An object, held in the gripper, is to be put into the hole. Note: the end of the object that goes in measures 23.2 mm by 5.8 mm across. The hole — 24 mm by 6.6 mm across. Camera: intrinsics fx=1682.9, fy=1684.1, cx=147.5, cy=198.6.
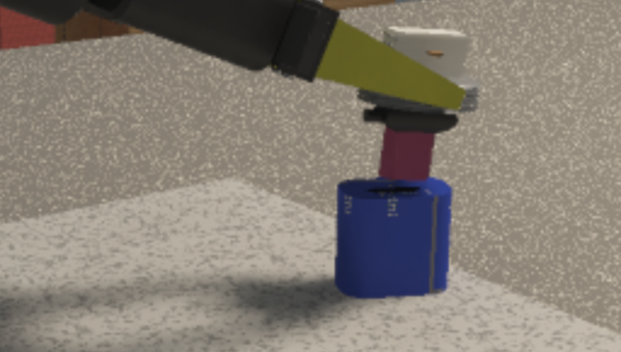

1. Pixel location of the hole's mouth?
[394, 190]
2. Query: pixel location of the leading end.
[406, 178]
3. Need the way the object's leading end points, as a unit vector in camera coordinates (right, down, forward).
[-0.10, 0.96, 0.25]
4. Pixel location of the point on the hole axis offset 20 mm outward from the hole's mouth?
[396, 142]
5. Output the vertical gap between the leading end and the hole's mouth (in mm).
4.8
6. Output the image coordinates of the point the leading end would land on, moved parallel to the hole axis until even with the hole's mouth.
[405, 189]
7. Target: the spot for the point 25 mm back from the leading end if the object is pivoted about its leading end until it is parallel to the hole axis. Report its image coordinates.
[408, 118]
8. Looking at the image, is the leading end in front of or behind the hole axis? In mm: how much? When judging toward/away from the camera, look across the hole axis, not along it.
Unclear from this view: probably between 10.0 mm in front and 4.0 mm behind. A closer look or another angle would help.
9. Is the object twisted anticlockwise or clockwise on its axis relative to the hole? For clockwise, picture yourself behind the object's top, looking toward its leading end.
anticlockwise
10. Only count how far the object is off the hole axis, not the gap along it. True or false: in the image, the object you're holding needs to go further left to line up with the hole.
True
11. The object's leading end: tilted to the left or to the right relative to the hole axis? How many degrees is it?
5 degrees left
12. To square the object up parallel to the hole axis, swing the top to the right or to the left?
left
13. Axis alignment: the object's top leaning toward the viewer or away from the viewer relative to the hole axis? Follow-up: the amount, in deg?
4 degrees away
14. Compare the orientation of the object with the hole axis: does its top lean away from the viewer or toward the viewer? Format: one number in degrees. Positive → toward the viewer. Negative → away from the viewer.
-4
